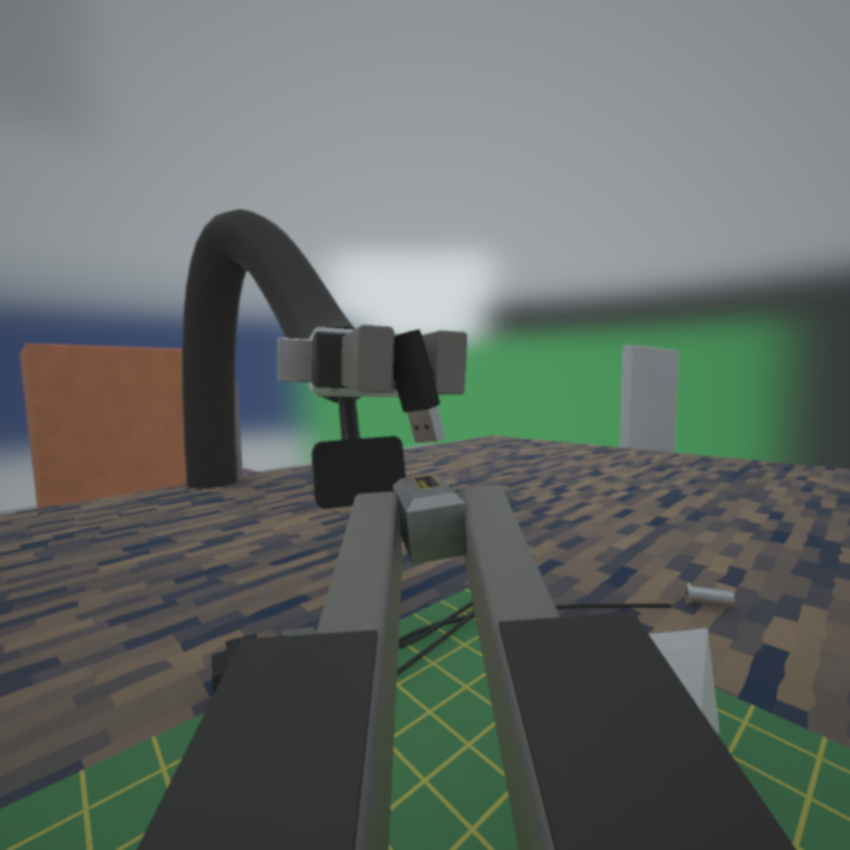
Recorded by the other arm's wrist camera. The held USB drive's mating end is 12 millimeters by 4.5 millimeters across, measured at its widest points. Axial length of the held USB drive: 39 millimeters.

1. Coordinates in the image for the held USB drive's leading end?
(430, 440)
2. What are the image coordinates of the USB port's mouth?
(426, 481)
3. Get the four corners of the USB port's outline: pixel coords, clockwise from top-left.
(413, 477), (430, 475), (440, 486), (421, 488)
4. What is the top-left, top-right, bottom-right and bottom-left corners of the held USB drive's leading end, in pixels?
(414, 443), (423, 439), (445, 438), (437, 442)
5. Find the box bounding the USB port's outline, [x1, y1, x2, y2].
[413, 475, 440, 488]
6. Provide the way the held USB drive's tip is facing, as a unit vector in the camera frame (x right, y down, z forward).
[0.26, 0.96, 0.15]
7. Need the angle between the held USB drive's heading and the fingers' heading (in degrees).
87°
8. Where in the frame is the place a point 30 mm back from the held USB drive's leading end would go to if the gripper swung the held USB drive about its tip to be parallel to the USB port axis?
(421, 357)
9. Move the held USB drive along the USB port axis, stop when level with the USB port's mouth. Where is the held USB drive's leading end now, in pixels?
(431, 455)
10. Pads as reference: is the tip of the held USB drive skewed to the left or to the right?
Right
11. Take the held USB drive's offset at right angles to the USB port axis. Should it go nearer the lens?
Yes
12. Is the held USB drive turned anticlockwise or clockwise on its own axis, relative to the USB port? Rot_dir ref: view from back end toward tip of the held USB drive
Anticlockwise
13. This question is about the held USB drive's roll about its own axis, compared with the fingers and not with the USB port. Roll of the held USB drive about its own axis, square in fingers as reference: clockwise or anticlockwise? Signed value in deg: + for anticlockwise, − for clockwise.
+27
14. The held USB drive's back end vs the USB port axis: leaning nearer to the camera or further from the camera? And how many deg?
Nearer, 1°
